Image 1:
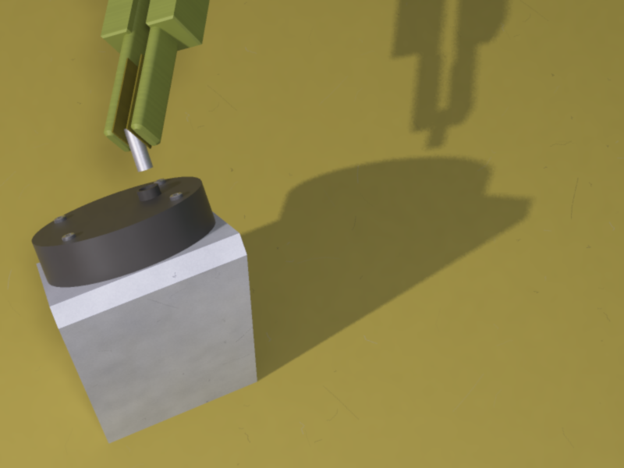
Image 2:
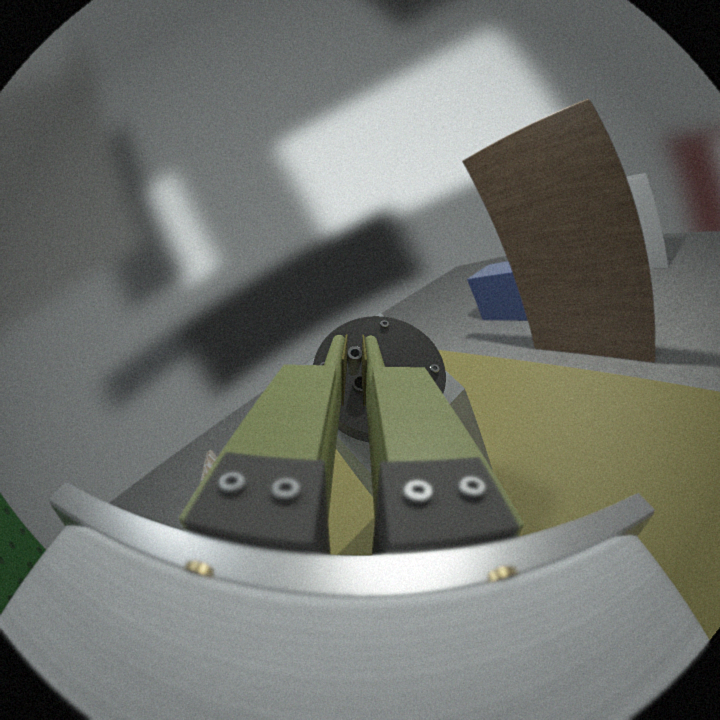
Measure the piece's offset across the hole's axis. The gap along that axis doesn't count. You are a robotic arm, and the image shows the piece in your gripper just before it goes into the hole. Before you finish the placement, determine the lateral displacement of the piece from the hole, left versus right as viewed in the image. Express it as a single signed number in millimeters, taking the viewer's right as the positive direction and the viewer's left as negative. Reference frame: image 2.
-5.3 mm

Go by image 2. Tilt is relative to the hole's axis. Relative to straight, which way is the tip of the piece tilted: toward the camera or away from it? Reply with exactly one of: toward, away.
away

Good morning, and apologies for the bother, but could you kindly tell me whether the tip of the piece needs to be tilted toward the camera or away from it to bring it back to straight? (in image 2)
Toward

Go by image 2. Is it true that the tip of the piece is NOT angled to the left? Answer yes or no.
no

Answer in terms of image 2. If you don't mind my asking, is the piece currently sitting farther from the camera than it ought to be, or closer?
farther

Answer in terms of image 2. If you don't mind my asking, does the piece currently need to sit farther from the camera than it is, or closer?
closer

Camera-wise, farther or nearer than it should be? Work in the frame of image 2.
Farther
